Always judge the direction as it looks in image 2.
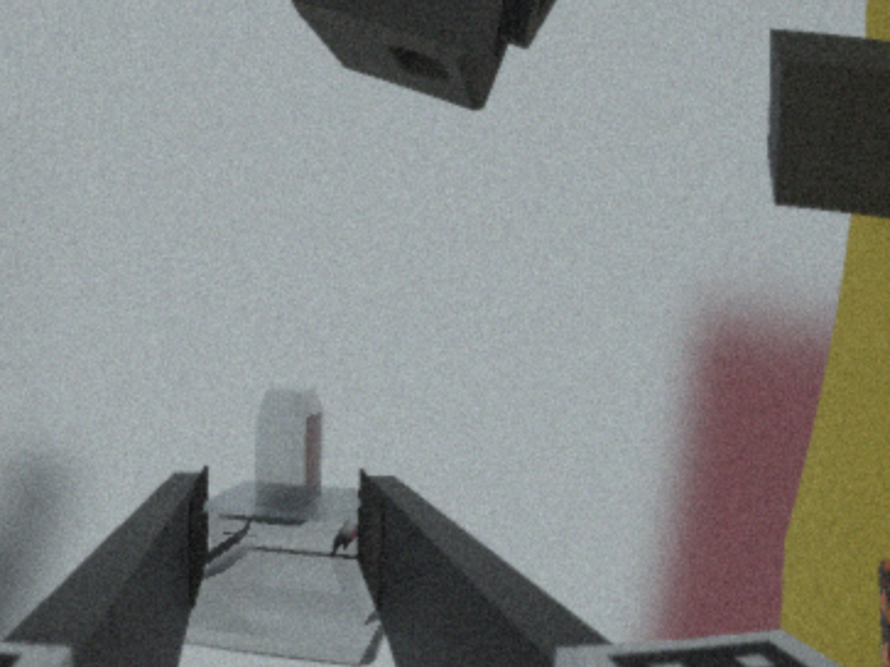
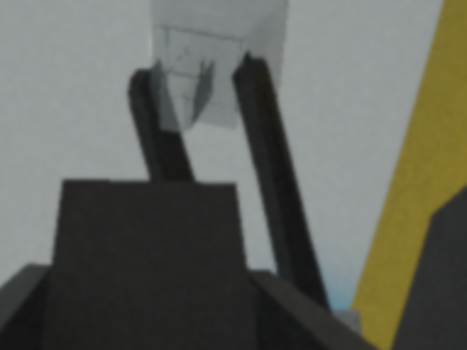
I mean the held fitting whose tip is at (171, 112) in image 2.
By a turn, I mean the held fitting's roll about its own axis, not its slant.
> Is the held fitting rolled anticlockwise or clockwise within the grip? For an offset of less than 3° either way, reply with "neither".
Clockwise
